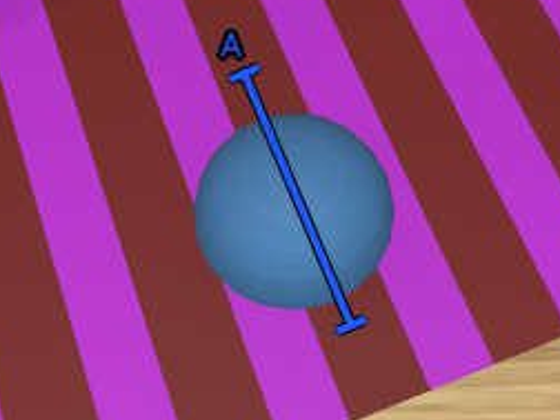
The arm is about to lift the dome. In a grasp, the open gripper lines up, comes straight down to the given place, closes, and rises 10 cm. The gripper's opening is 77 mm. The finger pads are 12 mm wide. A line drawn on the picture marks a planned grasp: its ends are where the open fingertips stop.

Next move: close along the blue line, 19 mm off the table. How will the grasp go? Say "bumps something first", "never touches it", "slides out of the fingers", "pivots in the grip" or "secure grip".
slides out of the fingers
